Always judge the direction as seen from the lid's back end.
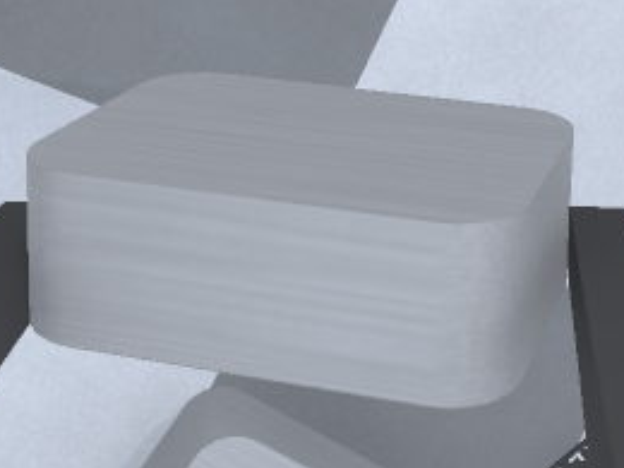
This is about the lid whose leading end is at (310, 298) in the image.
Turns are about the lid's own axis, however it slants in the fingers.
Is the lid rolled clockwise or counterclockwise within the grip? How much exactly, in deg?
14° clockwise
